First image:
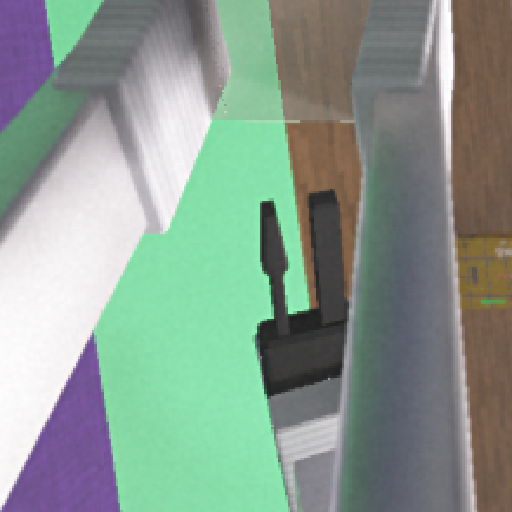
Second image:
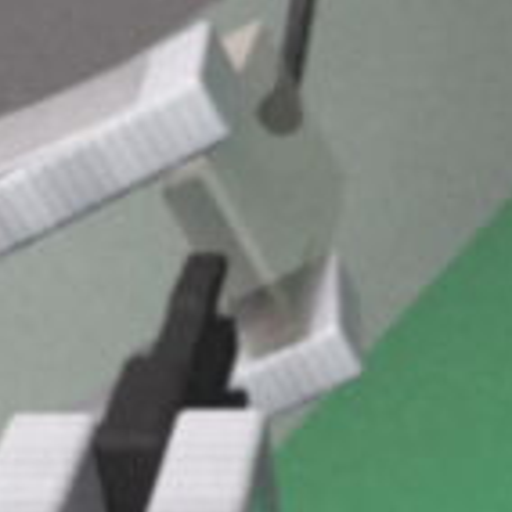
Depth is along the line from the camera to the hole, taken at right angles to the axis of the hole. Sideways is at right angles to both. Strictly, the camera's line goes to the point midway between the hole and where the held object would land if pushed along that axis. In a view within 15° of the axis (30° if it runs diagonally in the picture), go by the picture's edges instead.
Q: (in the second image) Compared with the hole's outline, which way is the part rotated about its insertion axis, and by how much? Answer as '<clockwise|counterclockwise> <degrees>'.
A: clockwise 22.9
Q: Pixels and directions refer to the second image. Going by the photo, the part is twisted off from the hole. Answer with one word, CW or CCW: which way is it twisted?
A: CW
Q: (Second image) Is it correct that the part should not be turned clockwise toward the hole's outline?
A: Yes
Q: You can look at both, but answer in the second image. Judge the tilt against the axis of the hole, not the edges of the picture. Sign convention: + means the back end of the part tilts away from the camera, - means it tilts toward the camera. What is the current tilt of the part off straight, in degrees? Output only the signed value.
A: +2.4
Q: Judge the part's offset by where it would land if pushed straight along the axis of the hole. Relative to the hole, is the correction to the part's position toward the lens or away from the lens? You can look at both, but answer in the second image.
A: Away from the lens
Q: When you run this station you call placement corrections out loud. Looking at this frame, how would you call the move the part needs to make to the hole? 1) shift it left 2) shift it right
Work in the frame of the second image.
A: 1
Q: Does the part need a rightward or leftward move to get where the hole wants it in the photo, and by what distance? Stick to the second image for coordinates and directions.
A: Leftward, 2 mm
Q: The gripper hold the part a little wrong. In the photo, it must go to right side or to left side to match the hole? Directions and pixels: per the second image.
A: Left side
